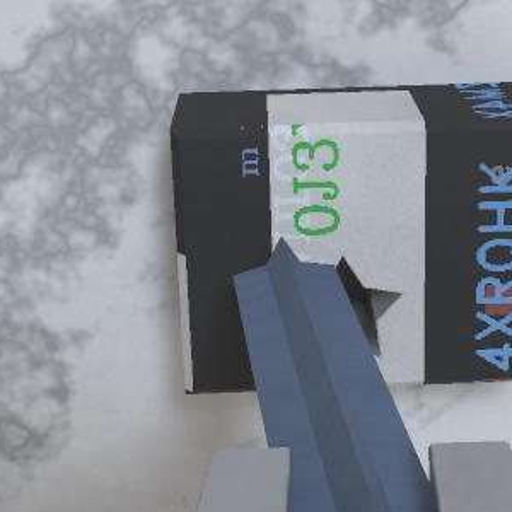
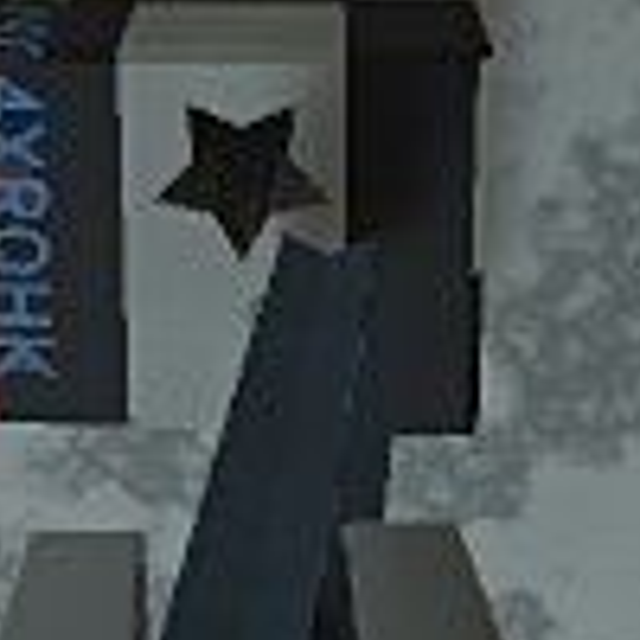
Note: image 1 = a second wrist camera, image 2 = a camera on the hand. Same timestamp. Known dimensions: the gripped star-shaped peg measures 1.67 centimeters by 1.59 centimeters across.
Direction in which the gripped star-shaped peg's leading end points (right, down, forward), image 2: [0.20, -0.29, 0.94]
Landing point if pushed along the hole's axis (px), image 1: [282, 261]
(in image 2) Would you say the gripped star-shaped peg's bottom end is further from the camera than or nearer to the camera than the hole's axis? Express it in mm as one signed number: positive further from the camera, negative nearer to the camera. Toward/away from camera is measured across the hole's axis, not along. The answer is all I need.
+9.9
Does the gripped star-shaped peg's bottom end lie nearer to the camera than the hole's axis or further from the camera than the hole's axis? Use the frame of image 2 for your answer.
Further
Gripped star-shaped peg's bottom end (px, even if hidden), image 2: [331, 288]
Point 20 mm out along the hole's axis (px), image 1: [353, 371]
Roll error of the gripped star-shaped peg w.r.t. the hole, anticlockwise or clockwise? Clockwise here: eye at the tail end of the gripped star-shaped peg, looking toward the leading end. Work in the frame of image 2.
Anticlockwise
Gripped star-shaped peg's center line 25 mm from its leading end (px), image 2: [308, 399]
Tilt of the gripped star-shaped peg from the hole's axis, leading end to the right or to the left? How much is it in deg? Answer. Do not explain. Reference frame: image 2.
Right, 6 degrees
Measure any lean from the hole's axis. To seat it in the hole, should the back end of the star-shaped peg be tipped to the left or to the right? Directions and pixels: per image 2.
right
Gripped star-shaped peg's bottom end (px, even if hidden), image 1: [283, 282]
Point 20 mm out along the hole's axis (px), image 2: [233, 244]
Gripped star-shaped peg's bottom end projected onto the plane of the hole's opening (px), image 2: [330, 258]
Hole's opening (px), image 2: [241, 175]
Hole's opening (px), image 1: [343, 314]
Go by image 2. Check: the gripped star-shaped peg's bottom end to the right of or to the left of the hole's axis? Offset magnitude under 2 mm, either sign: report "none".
Right
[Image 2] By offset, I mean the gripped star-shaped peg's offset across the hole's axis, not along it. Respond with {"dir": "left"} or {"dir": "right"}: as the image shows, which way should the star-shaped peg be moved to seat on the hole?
{"dir": "left"}
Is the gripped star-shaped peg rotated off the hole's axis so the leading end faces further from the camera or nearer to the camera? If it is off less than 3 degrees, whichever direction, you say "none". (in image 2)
none
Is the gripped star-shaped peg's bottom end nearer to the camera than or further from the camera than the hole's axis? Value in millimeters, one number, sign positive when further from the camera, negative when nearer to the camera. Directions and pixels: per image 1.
-11.2
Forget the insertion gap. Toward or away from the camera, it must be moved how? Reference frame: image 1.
Away from the camera
